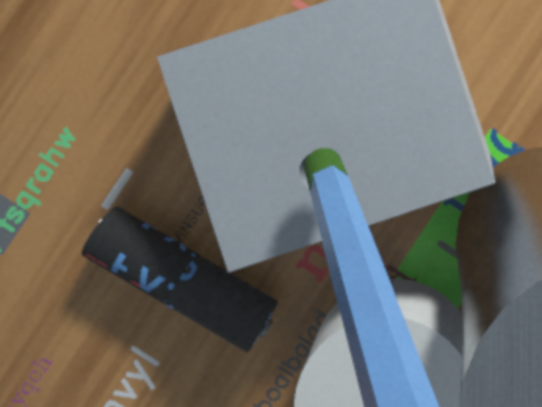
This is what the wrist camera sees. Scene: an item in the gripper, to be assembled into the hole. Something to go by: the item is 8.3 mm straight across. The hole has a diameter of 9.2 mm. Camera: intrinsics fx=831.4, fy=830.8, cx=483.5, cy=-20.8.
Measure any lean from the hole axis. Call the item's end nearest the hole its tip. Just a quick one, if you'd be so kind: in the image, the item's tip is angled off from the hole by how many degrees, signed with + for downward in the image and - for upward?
-7°
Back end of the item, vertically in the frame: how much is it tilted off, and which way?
7°, down
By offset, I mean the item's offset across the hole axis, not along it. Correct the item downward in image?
Yes
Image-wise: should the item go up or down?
Down
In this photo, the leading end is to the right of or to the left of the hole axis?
right
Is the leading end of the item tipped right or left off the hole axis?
left
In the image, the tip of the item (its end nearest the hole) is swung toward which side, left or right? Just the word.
left
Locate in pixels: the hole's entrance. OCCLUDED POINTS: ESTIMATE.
[318, 171]
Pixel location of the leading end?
[322, 164]
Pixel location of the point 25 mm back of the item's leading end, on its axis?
[336, 206]
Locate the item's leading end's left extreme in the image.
[308, 165]
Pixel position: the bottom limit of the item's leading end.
[322, 178]
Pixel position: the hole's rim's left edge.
[299, 171]
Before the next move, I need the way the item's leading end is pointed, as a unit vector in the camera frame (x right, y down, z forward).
[-0.29, -0.11, 0.95]
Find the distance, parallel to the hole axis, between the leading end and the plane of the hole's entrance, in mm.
9.2 mm
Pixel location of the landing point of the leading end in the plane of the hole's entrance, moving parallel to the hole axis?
[329, 155]
